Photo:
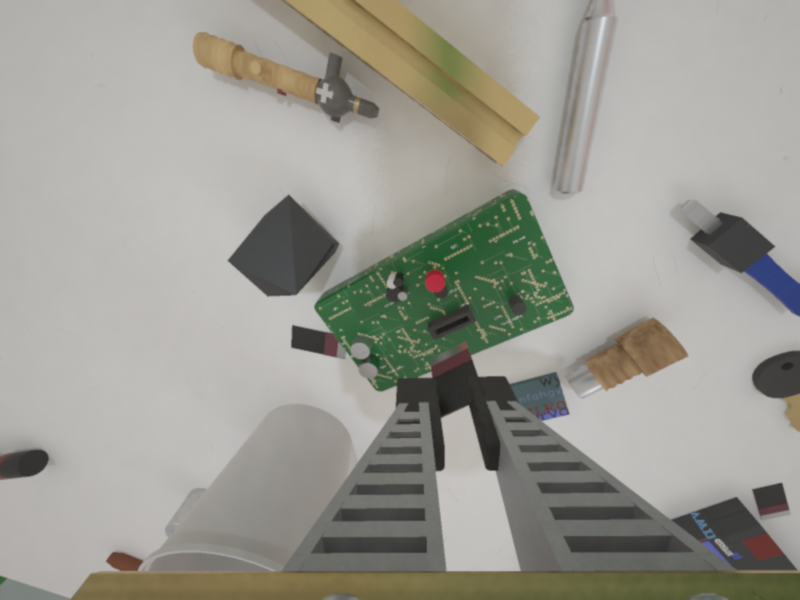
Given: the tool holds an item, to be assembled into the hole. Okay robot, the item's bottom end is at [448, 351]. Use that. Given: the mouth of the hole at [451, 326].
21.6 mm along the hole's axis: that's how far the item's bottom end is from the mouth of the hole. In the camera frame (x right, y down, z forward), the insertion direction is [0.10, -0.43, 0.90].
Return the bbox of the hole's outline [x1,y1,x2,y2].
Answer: [433, 316, 469, 335]
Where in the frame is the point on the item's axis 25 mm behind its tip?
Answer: [460, 406]
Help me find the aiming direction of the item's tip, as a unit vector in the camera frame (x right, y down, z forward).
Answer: [0.02, -0.36, 0.93]
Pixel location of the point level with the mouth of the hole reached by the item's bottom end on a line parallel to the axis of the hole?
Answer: [446, 317]
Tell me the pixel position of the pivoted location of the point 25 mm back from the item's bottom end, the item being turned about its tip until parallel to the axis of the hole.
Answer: [451, 413]
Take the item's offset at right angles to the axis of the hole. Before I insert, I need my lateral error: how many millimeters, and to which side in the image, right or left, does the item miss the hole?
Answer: 2 mm, left
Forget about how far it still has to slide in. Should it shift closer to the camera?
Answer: No
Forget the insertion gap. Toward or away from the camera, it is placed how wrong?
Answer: Too much toward the camera
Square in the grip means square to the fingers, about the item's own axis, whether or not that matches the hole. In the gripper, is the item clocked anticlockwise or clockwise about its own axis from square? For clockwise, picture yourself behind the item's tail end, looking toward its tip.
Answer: Anticlockwise
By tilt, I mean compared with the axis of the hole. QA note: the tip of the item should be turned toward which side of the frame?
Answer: Right
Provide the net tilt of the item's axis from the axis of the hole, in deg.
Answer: 6.4°
